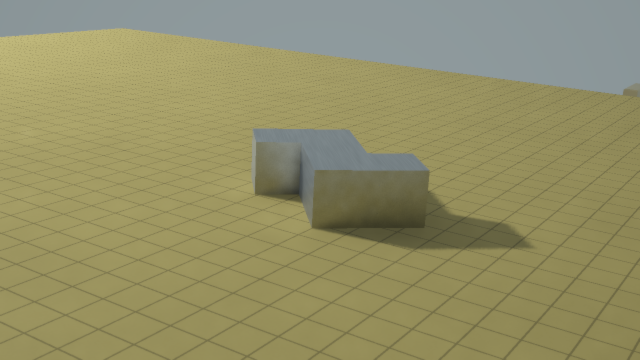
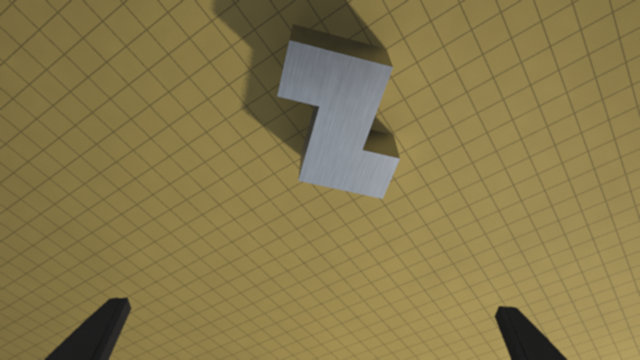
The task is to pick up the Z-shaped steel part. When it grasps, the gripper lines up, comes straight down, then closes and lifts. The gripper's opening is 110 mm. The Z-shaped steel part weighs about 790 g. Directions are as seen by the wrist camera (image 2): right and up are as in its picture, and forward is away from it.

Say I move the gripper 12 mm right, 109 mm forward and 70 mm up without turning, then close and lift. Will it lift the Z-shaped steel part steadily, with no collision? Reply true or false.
true

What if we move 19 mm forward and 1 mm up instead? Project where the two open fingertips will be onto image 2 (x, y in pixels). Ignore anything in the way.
(154, 285) and (473, 292)

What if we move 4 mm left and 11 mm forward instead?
(131, 292) and (468, 300)
